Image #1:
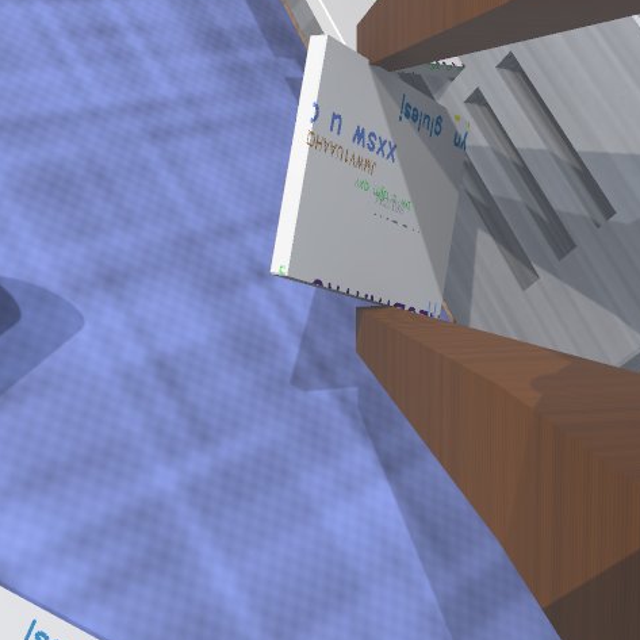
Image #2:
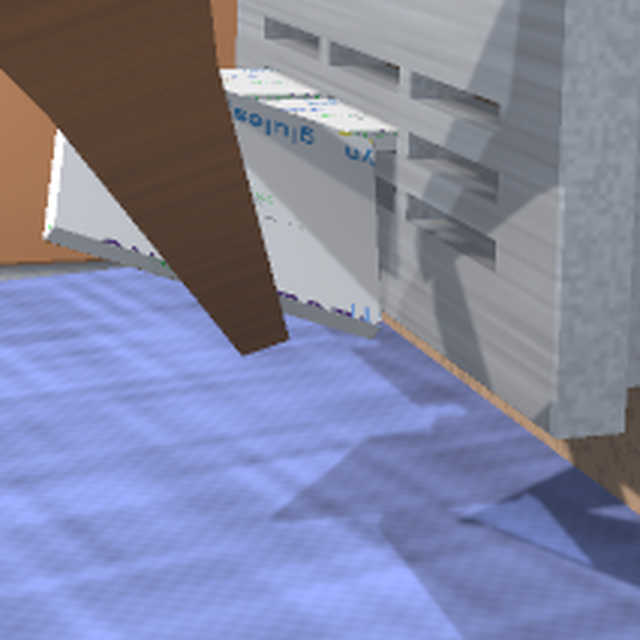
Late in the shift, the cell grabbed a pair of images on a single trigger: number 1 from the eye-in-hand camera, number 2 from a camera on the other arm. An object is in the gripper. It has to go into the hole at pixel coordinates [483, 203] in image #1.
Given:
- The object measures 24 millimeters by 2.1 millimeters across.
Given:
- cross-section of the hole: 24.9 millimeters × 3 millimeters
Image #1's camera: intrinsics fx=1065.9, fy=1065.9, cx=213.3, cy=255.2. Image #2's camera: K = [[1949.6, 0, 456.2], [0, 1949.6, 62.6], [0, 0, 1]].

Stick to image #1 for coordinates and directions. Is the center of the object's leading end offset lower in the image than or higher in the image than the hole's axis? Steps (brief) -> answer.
Leading end at [447, 220], hole at [483, 203]
Gap along the axis ≈ 8.8 mm
Pushed straight in, it lands at [496, 219]
Its miss has a component of 16.8 px down in the image
Scale that way ≈ 7.98 px/mm
Offset = 16.8 / 7.98 = 2.1 mm
Final answer: Lower
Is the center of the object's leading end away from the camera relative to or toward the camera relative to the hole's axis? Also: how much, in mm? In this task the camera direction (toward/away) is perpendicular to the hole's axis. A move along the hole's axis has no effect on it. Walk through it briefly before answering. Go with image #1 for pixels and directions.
Image #1: leading end at [447, 220], hole at [483, 203]
Image #2: leading end at [373, 236], hole at [448, 230]
Let g be the gap along the axis, d the offset away from image #1's camera, and s the offset downward in image #1
s ≈ 2.1 mm
In image #1 it looks 4.2 mm out along the axis: 0.66 g + 0.76 d - 0.01 s = 4.2
In image #2 it looks 7.2 mm out along the axis: 0.94 g + 0.27 d - 0.23 s = 7.2
Solving: g = 8.8 mm, d = -2.1 mm
Final answer: Toward, 2.1 mm
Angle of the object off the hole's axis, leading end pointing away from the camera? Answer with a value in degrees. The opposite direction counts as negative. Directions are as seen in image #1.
16
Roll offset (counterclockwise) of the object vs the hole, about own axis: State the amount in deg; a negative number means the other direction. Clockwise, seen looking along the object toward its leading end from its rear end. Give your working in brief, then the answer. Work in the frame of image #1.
Across its leading end, its midline runs from [432, 318] to [462, 123]
Matched to the hole, that would run from [493, 303] to [405, 143]
So it's rolled about 38° clockwise
Final answer: -38
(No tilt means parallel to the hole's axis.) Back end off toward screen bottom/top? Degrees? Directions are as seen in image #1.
Toward screen top, 12°
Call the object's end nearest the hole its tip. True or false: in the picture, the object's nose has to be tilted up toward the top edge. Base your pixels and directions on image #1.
True
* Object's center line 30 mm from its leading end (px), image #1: [309, 158]
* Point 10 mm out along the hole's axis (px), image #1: [428, 202]
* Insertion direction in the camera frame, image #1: [0.82, -0.02, 0.57]
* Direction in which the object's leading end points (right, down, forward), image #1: [0.62, 0.18, 0.76]
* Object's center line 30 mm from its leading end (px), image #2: [80, 141]
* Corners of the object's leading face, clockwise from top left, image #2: [374, 141], [383, 327], [372, 340], [365, 154]
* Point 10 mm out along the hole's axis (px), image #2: [352, 234]
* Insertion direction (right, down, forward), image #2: [0.93, -0.01, 0.36]
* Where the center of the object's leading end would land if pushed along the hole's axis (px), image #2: [459, 232]
